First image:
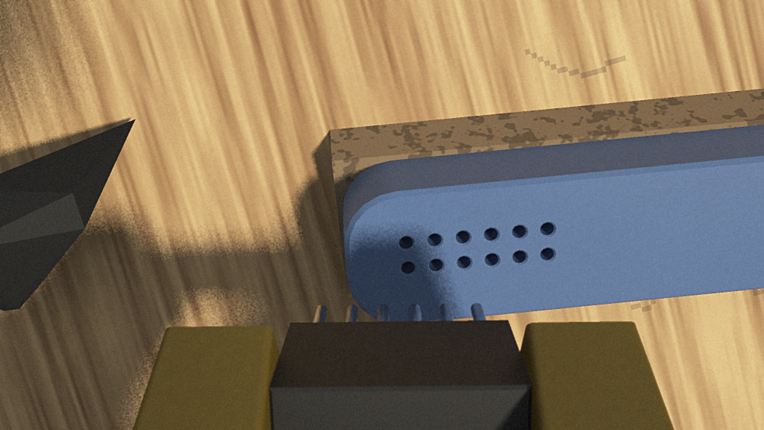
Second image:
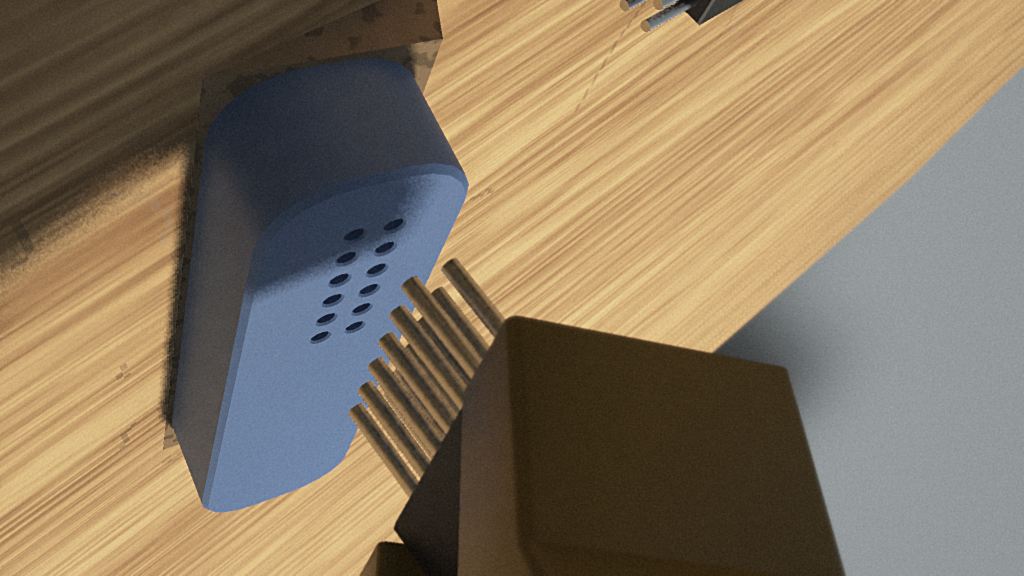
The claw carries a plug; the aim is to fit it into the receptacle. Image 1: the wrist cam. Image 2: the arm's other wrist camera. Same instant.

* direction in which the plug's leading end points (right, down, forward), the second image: [-0.60, -0.74, 0.30]
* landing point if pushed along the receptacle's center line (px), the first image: (392, 279)
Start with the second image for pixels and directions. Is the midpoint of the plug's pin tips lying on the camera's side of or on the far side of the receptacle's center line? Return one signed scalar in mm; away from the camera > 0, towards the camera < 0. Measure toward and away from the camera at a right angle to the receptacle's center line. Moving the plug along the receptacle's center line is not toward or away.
-11
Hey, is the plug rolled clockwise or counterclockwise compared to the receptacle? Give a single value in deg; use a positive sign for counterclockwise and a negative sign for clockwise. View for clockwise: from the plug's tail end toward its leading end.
-4
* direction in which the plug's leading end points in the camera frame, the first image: [0.01, -0.24, 0.97]
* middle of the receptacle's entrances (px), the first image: (477, 249)
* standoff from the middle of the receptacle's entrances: 11 mm
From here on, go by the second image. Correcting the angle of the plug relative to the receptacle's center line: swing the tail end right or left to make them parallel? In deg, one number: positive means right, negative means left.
-11
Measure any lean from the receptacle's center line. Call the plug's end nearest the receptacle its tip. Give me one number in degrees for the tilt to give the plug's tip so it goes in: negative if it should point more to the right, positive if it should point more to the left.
-11°
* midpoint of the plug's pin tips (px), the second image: (399, 341)
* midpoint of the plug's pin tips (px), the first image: (399, 324)
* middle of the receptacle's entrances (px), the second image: (354, 285)
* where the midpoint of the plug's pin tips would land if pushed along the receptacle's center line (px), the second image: (344, 226)
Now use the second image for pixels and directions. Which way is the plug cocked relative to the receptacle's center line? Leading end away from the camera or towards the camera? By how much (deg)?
1 degree towards
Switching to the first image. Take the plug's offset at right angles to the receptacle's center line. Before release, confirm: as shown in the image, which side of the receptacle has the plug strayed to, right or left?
Left
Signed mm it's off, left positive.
11 mm
